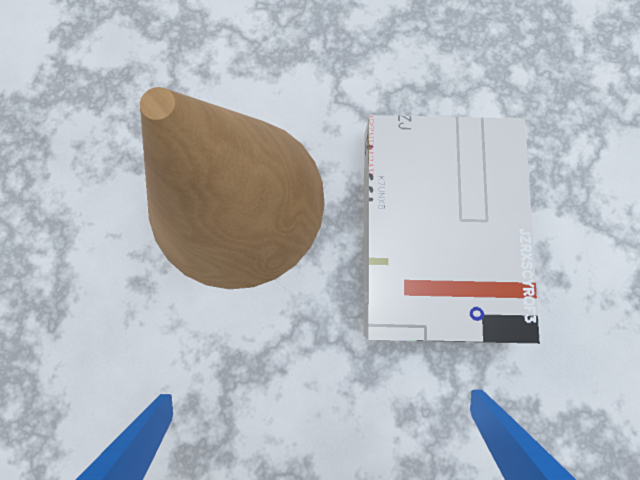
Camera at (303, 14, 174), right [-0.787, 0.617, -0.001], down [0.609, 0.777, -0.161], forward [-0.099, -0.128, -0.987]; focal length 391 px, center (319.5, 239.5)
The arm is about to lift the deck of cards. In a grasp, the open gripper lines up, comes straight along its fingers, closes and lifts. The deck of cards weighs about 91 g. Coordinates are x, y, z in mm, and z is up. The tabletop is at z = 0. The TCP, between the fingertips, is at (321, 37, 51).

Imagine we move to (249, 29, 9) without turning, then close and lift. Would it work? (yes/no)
yes

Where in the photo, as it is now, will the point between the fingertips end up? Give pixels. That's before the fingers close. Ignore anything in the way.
(443, 252)

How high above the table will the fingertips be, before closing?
9 mm

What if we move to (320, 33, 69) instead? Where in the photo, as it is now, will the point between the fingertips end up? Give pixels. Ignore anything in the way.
(313, 405)

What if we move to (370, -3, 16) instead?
(157, 376)
